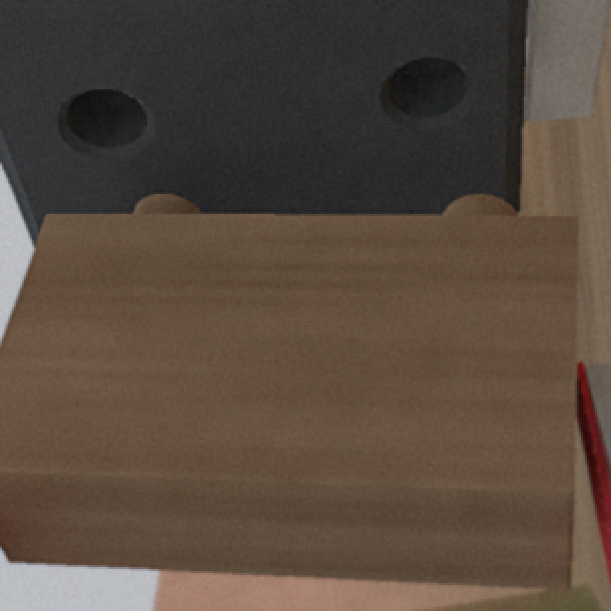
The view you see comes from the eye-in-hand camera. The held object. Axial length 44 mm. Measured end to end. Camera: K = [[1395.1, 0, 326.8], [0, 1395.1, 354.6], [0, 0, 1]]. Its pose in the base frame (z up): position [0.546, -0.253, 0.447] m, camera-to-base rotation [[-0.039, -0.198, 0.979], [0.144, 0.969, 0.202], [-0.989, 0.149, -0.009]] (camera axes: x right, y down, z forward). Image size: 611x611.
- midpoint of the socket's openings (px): [266, 109]
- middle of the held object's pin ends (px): [322, 218]
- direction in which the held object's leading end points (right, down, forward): [0.12, -0.76, 0.64]
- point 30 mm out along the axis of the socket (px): [271, 314]
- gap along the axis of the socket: 0.67 cm
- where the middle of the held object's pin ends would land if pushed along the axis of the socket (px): [320, 176]

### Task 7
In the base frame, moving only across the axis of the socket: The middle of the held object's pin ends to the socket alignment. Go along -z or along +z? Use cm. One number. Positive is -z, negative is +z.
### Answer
-0.52

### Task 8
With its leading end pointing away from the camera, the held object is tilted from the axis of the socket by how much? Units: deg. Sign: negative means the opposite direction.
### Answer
+3

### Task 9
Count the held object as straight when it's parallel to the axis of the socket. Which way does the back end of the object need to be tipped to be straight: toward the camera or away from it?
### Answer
The back end needs to be tipped away from the camera.

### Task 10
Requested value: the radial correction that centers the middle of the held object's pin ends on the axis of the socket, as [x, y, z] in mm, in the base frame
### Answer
[-7.3, -9.0, 5.2]

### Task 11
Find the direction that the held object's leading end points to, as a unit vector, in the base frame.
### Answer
[0.77, -0.59, -0.24]

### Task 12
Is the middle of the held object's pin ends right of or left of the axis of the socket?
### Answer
right

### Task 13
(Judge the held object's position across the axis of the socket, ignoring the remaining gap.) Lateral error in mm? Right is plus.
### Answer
6.0 mm

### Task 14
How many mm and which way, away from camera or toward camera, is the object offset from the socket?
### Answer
11.2 mm away from the camera.

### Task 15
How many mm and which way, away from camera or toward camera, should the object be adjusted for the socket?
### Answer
11.2 mm toward the camera.

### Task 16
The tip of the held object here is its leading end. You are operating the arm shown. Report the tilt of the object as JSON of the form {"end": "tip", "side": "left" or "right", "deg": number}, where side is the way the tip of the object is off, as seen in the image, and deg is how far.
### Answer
{"end": "tip", "side": "right", "deg": 10}

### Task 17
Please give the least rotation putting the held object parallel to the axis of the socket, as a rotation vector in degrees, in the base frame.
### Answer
[-6, -7, -4]

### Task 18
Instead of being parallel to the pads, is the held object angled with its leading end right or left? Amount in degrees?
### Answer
right, 9°

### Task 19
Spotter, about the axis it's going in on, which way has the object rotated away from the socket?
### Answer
Counterclockwise
